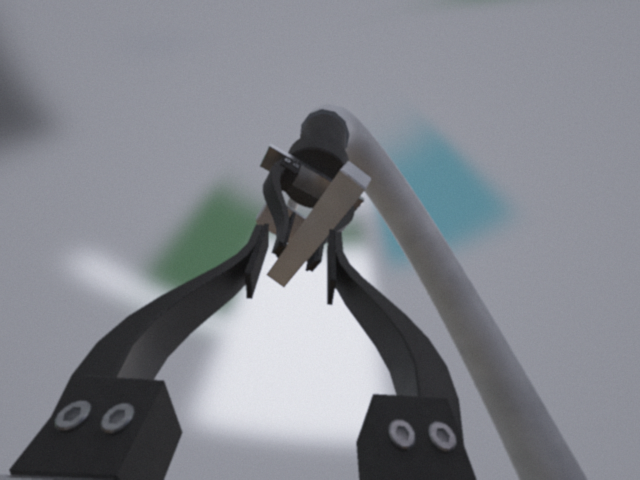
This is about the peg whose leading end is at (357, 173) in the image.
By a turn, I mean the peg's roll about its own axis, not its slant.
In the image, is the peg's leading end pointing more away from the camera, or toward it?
toward
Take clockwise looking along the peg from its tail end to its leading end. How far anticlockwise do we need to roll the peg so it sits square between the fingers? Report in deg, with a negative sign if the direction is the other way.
-16
